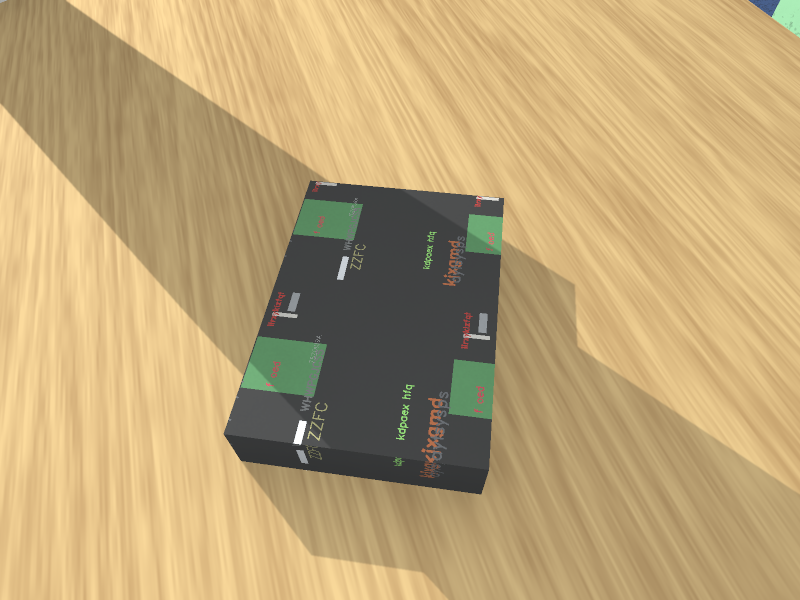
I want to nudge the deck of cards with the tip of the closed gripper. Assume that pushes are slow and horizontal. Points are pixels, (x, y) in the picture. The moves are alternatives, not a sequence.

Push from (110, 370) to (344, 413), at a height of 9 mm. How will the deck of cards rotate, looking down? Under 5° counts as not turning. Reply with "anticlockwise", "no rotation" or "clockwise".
anticlockwise

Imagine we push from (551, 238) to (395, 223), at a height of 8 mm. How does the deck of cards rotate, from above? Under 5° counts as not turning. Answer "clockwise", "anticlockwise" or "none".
anticlockwise

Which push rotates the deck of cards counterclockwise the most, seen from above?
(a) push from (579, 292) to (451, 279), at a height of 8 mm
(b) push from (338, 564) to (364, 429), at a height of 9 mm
(a)

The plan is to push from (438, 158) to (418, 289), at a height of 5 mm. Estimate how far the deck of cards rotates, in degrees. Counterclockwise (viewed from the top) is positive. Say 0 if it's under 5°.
-6

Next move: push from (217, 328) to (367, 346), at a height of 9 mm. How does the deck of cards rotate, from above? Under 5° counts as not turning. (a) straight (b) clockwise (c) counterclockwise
c

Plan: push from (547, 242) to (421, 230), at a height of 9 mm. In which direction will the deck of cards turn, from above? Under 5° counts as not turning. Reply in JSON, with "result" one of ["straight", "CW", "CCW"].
{"result": "CCW"}

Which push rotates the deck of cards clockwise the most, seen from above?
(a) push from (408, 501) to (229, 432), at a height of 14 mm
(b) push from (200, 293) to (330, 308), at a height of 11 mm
(a)
